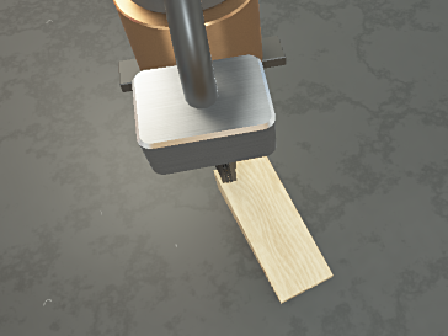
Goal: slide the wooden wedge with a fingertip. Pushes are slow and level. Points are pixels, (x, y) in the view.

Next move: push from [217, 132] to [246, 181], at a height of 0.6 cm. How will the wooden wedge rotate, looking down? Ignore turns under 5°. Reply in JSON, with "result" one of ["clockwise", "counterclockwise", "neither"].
{"result": "neither"}

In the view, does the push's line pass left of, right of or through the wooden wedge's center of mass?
Through it

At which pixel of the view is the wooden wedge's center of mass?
[263, 210]

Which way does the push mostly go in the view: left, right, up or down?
down
